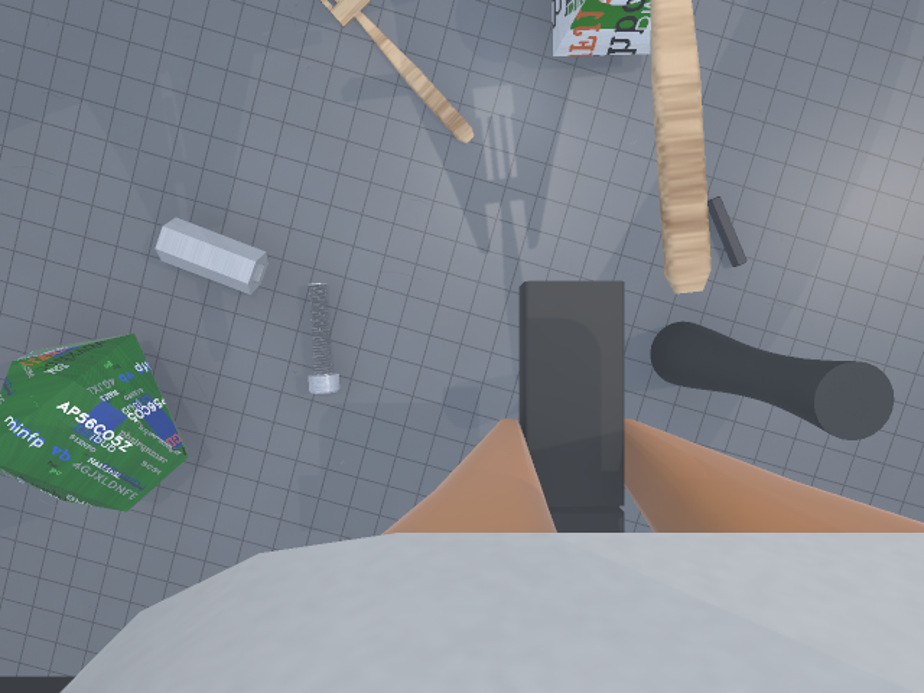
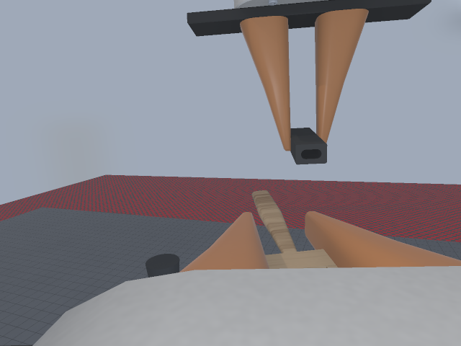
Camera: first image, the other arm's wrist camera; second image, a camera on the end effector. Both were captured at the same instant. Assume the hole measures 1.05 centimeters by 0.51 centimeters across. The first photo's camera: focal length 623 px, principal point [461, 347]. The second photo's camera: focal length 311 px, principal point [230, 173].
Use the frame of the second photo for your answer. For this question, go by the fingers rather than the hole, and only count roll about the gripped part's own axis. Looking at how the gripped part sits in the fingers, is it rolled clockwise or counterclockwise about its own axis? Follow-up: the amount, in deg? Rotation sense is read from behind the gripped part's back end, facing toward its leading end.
counterclockwise, 5 degrees
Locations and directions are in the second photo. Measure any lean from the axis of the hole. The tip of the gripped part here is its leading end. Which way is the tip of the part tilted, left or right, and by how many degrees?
Left, 8 degrees
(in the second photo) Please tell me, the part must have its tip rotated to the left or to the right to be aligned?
To the right.
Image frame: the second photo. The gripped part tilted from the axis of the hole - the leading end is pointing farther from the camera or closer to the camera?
farther
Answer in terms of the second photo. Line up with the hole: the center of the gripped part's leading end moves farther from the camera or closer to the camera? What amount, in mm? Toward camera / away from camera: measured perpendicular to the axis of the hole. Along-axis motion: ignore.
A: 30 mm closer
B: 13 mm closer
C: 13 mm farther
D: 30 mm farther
B
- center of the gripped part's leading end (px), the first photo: [689, 291]
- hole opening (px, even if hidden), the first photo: [569, 284]
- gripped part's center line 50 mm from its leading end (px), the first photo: [672, 30]
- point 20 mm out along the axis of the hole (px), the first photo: [569, 165]
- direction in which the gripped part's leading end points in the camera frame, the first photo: [0.11, 0.99, 0.13]
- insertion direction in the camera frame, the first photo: [0.00, 1.00, 0.00]
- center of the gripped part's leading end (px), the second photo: [259, 192]
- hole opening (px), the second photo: [311, 154]
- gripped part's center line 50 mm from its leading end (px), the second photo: [273, 220]
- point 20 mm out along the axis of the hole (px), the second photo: [318, 164]
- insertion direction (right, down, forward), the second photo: [0.09, -0.29, 0.95]
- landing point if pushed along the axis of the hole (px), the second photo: [259, 192]
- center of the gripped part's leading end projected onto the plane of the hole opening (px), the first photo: [689, 294]
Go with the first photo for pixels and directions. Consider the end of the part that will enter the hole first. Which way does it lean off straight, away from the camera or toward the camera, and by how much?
Away from the camera, 9°
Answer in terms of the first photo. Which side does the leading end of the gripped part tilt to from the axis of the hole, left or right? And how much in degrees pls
right, 4 degrees
